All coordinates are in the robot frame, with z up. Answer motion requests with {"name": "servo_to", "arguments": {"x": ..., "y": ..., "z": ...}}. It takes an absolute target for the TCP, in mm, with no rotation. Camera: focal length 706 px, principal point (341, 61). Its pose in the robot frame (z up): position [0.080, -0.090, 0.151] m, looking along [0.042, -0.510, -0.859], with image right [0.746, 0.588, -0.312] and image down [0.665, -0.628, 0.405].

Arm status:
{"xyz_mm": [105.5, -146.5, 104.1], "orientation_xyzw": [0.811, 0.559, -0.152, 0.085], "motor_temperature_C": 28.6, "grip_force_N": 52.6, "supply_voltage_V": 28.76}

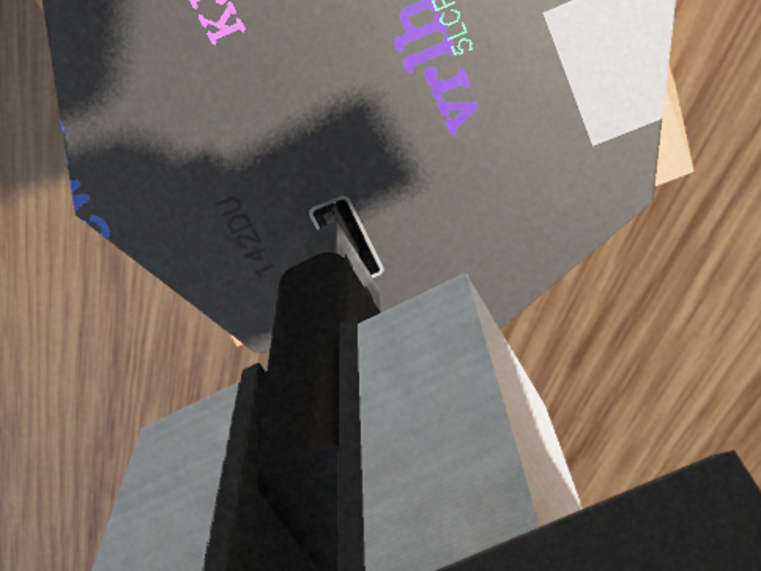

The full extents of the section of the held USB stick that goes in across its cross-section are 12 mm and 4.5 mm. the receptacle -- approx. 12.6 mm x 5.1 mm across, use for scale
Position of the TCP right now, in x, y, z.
[105.5, -146.5, 104.1]

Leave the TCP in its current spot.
{"name": "servo_to", "arguments": {"x": 105.5, "y": -146.5, "z": 104.1}}

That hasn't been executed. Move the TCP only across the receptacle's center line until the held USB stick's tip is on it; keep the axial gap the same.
{"name": "servo_to", "arguments": {"x": 105.4, "y": -145.8, "z": 103.9}}
